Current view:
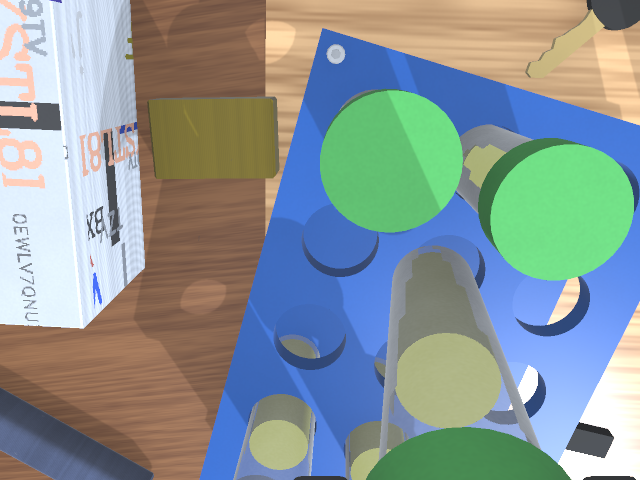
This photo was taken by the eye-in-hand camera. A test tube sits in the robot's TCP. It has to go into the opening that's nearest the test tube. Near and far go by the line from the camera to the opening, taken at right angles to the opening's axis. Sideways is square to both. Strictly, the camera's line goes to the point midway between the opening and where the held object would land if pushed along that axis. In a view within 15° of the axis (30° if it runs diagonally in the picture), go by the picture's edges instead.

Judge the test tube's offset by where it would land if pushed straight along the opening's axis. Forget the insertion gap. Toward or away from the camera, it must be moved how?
Away from the camera

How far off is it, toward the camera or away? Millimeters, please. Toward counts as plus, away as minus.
+5.1 mm

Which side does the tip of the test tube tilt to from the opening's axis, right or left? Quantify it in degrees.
right, 4.2 degrees

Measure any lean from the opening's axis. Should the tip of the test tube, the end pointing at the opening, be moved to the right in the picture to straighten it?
No

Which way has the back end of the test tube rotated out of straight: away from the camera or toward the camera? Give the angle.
Toward the camera, 5.5°

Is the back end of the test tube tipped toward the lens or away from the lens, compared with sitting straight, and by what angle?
Toward the lens, 5.5°
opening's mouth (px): (446, 271)
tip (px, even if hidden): (432, 283)
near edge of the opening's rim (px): (431, 238)
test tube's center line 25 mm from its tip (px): (437, 316)
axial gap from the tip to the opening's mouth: 15.6 mm
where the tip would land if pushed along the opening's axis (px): (424, 264)
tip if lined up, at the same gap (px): (456, 291)
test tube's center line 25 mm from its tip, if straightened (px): (448, 321)
